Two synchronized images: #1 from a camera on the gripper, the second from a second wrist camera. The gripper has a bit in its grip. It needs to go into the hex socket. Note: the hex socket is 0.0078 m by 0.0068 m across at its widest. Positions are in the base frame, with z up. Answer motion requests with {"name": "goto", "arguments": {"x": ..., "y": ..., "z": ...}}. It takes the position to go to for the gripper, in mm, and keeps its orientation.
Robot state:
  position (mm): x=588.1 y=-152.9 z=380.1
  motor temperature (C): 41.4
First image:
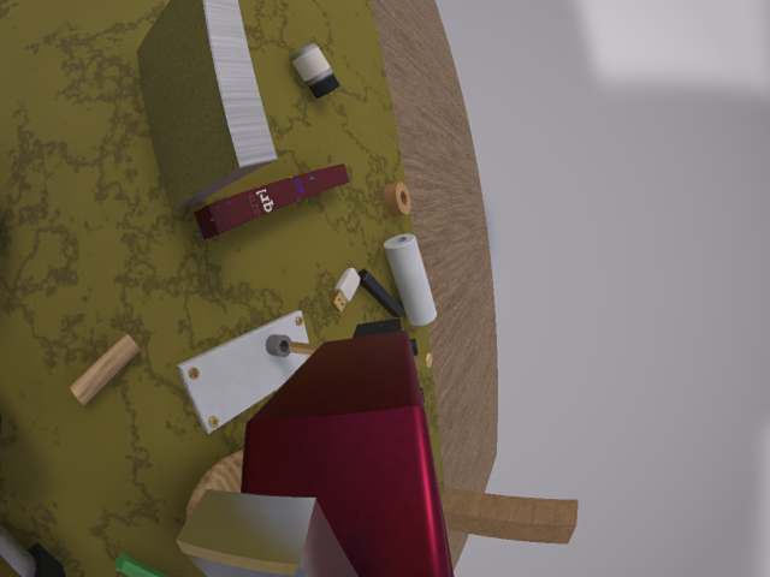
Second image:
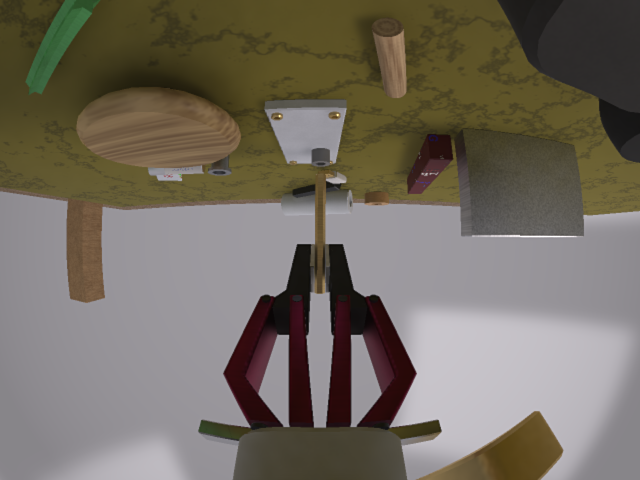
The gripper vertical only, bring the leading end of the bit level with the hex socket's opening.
{"name": "goto", "arguments": {"x": 588.1, "y": -152.9, "z": 372.5}}
